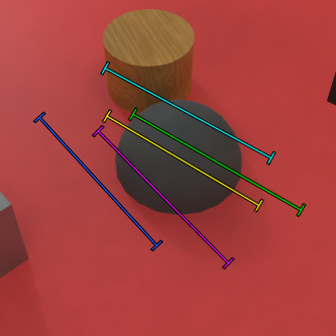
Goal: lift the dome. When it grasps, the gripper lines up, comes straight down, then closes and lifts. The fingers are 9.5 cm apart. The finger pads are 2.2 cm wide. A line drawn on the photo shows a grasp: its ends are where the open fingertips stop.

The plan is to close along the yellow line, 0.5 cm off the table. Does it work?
Yes
